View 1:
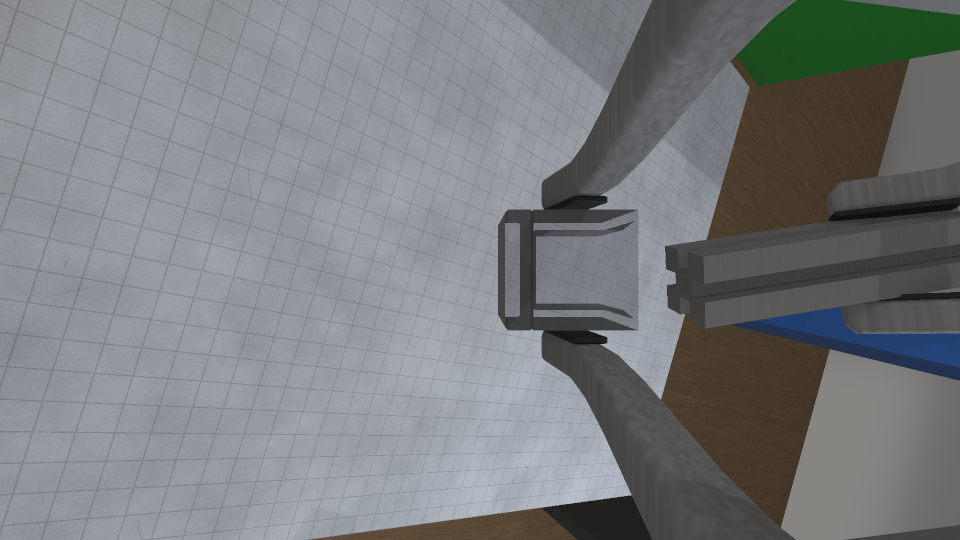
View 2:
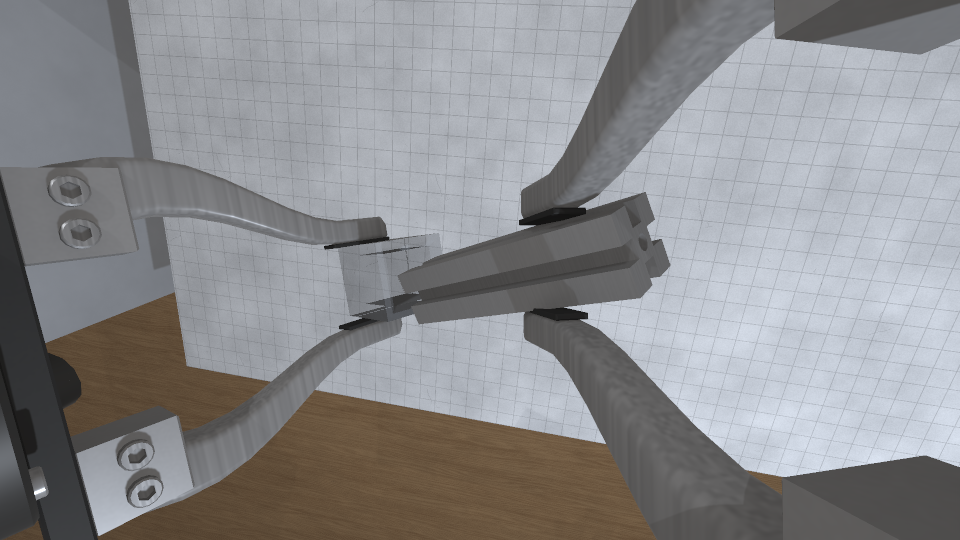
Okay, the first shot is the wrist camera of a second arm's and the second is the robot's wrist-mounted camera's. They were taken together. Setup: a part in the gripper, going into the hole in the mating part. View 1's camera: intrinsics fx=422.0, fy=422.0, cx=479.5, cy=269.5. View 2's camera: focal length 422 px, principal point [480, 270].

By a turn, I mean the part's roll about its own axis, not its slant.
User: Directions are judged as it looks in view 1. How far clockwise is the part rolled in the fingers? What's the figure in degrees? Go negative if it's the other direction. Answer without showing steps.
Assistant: 21
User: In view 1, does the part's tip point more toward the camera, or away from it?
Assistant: toward
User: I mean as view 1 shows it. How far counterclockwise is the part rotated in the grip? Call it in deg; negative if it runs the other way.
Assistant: -21
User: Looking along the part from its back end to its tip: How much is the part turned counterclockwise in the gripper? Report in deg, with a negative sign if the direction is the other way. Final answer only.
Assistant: 21
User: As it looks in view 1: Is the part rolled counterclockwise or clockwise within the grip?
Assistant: clockwise
